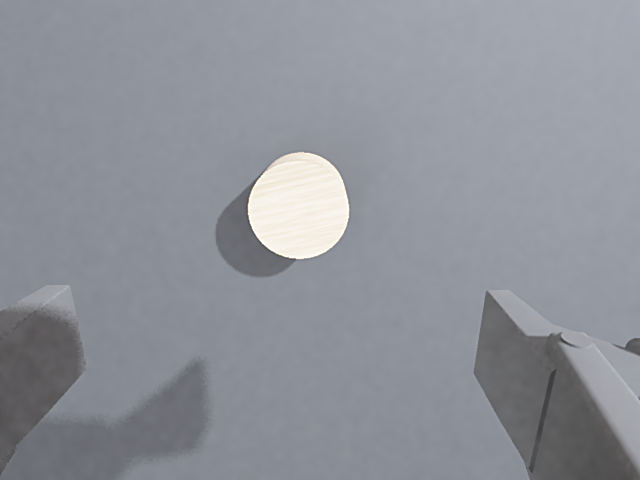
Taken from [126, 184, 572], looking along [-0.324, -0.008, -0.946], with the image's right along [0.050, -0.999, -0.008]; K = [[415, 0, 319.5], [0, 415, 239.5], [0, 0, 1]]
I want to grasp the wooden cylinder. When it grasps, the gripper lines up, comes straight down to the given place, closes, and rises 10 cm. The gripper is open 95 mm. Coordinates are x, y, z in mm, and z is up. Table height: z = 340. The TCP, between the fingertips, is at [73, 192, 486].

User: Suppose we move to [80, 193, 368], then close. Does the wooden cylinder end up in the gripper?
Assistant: Yes.

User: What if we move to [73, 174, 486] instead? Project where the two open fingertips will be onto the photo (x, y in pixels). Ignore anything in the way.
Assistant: [154, 332] and [554, 337]

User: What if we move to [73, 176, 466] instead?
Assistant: [175, 292] and [511, 296]
